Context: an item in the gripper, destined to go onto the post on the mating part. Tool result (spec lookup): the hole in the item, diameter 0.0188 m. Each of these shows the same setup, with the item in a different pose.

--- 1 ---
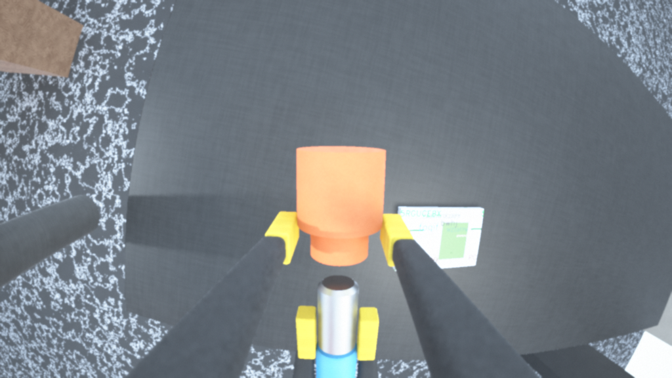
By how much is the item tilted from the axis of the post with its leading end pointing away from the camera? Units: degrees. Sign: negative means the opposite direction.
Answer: -0.1

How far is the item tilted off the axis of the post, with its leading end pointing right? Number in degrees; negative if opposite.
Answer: 0.3

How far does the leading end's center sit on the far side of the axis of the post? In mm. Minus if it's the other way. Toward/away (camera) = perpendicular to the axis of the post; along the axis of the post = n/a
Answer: 0.0
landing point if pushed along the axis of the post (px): [338, 282]
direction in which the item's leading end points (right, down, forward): [-0.02, 0.98, 0.21]
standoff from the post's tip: 14.1 mm

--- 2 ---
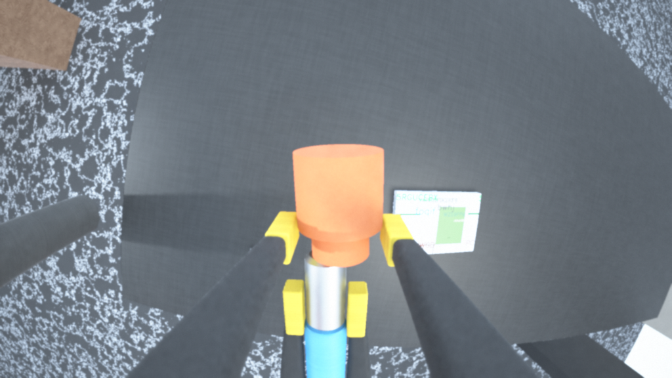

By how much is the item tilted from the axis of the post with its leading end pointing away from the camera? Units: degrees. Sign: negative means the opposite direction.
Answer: 2.6

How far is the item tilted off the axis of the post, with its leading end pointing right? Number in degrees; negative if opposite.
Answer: 2.5

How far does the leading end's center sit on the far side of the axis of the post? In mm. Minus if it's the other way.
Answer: -1.2
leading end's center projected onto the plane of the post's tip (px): [340, 255]
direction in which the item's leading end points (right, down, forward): [0.02, 0.96, 0.29]
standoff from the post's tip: 0.9 mm

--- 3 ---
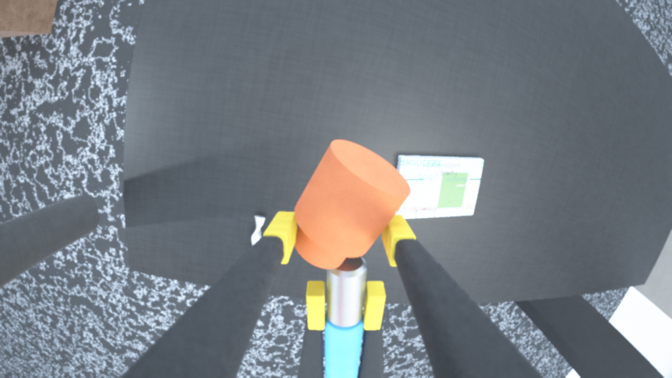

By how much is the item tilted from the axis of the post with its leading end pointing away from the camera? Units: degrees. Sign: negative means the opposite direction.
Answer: 4.2

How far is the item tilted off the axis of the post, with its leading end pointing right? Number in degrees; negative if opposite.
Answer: -27.6

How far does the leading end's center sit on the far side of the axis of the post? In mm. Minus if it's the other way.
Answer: -1.2
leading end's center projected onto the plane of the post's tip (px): [318, 262]
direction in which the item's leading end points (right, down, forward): [-0.48, 0.76, 0.43]
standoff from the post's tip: 8.1 mm

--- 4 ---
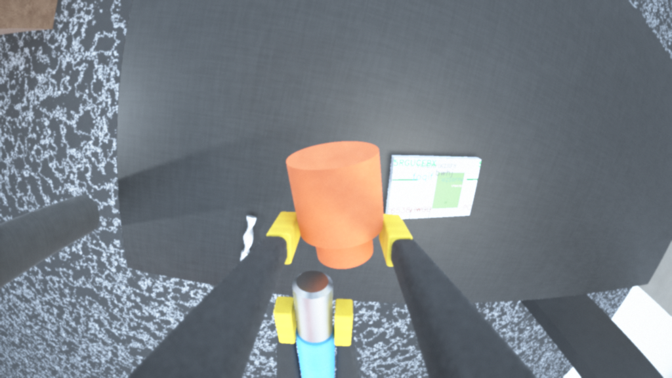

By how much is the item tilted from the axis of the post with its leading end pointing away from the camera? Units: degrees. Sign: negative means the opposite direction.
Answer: -4.0

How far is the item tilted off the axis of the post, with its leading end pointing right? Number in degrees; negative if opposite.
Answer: 7.7

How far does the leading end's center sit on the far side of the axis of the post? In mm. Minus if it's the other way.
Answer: 4.5
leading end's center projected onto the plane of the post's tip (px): [344, 274]
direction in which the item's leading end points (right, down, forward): [0.12, 0.91, 0.40]
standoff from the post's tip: 13.3 mm

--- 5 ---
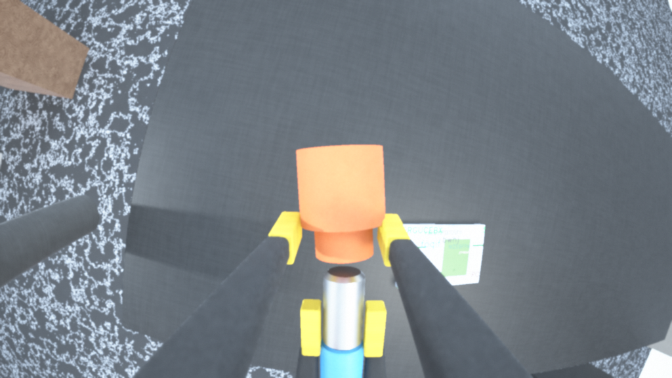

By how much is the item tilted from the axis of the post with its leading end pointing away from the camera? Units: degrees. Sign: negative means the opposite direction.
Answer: -0.6

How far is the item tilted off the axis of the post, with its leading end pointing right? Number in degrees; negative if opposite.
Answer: 4.1

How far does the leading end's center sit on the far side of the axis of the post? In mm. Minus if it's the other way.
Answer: -2.3
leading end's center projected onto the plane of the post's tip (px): [344, 273]
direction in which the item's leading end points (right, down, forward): [0.05, 0.99, 0.09]
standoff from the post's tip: 8.5 mm

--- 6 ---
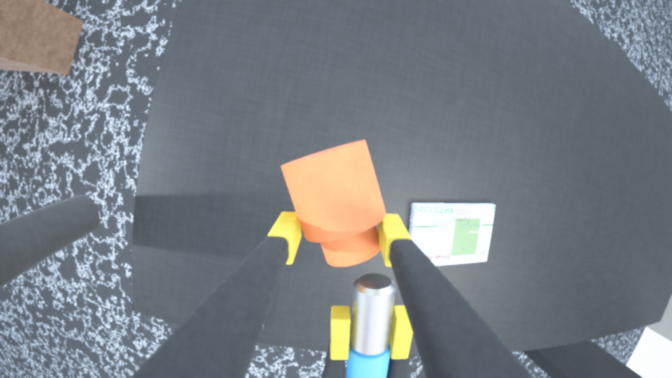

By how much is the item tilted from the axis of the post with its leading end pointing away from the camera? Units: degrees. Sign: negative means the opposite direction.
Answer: 0.0

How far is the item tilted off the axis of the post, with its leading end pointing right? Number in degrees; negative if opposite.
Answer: 18.0

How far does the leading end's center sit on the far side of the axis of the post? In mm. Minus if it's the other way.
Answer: 2.2
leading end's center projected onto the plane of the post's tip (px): [353, 277]
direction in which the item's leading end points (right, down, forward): [0.29, 0.94, 0.18]
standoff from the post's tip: 12.0 mm

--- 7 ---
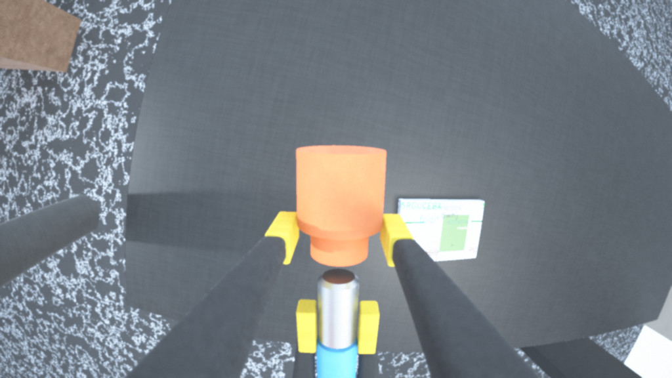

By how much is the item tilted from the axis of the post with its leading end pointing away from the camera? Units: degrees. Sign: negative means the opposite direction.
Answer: 0.0

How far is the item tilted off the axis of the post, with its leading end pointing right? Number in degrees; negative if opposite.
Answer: 0.0

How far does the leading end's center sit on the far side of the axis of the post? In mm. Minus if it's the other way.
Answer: 0.0
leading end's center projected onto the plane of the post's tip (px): [338, 276]
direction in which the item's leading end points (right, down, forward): [-0.02, 0.97, 0.24]
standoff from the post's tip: 11.1 mm

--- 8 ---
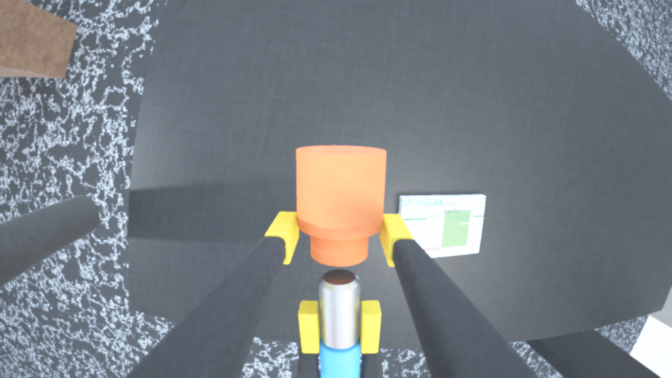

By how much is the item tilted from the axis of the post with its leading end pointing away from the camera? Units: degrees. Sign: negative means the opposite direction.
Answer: -0.5

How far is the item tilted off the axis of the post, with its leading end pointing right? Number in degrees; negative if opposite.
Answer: -1.6

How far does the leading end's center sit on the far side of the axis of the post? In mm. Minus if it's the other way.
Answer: -0.1
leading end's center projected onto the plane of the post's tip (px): [339, 276]
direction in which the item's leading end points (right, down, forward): [-0.02, 0.97, 0.24]
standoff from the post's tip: 11.6 mm
